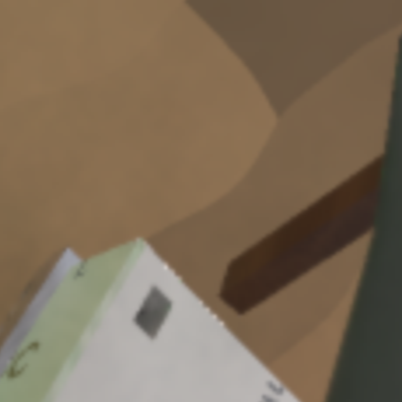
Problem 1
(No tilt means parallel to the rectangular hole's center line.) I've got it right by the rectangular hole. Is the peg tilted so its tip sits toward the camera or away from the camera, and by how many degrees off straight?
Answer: Tip toward the camera, 5°
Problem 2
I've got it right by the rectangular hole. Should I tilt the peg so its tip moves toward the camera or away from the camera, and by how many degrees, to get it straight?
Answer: Tip away from the camera, 5°
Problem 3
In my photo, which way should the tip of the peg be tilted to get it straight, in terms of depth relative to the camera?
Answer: Away from the camera
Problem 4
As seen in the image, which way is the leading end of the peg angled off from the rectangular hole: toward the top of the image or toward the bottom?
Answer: bottom
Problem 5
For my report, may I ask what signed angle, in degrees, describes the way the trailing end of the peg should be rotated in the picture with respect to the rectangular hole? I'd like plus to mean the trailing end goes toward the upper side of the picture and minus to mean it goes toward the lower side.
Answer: -12°
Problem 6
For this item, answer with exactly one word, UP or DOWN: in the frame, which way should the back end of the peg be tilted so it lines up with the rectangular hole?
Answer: DOWN
